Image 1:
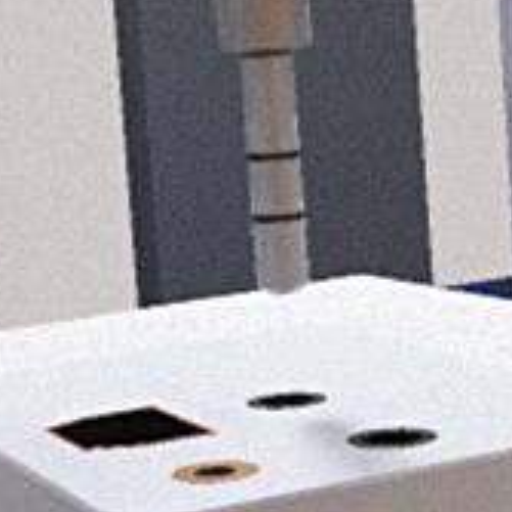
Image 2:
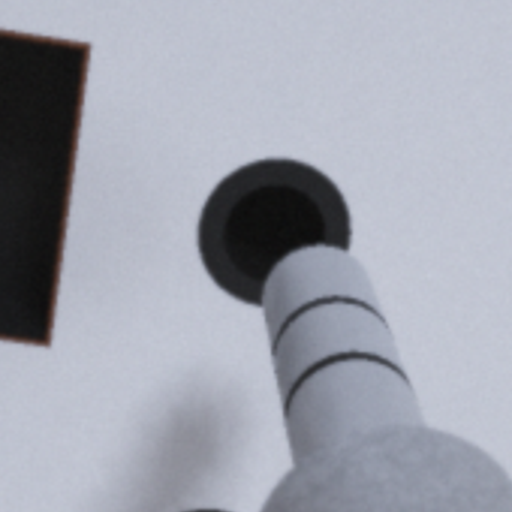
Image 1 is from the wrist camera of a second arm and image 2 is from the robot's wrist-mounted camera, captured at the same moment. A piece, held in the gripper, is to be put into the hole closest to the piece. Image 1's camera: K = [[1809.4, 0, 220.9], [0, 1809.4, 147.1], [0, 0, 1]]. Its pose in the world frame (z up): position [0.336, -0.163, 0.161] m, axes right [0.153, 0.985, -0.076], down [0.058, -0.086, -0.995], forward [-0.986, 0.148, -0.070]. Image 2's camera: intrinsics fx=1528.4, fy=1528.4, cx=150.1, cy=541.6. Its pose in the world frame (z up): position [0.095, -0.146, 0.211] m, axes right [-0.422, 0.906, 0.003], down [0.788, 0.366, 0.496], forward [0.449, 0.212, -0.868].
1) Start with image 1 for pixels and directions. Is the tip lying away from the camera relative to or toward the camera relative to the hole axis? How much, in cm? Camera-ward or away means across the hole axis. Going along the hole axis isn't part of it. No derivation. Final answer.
Away, 0.15 cm
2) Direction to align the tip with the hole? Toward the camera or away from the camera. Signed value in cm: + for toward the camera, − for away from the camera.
0.15
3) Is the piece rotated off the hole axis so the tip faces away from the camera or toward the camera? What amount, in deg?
0°
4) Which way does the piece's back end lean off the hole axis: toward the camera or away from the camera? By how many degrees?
0°
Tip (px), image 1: (283, 292)
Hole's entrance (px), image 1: (286, 400)
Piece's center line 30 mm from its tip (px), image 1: (265, 49)
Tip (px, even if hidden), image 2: (316, 293)
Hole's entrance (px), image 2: (274, 234)
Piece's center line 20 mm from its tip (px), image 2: (359, 444)
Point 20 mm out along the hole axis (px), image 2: (301, 352)
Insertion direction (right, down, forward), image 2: [0.00, -0.50, 0.87]
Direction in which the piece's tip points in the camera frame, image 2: [-0.01, -0.49, 0.87]
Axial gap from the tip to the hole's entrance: 1.32 cm
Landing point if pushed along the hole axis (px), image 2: (296, 222)
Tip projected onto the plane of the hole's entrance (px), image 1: (291, 397)
